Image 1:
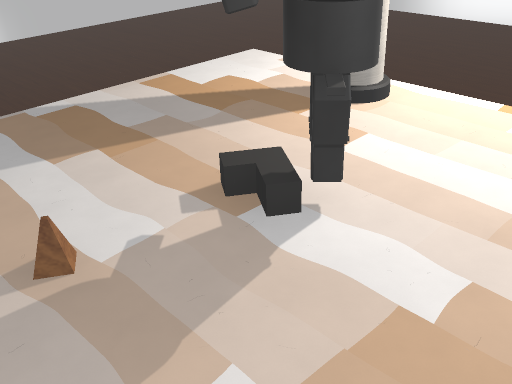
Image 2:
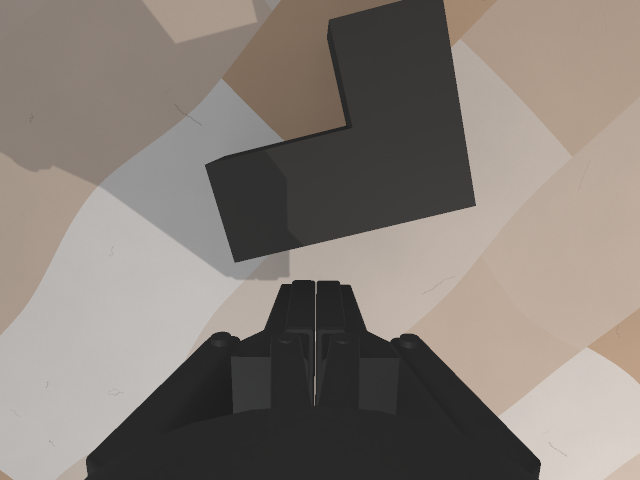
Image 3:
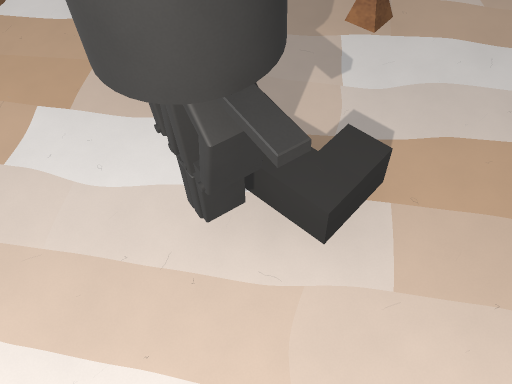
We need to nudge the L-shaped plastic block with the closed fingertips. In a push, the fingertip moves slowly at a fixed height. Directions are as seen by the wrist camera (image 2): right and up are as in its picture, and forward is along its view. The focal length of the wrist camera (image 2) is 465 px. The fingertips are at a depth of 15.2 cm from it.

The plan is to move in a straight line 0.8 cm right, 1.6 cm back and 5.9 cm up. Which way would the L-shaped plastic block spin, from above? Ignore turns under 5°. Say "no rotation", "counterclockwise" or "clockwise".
clockwise

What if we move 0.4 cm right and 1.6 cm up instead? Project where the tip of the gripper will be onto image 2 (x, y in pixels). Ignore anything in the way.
(328, 268)

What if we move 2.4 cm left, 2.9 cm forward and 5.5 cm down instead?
(253, 446)
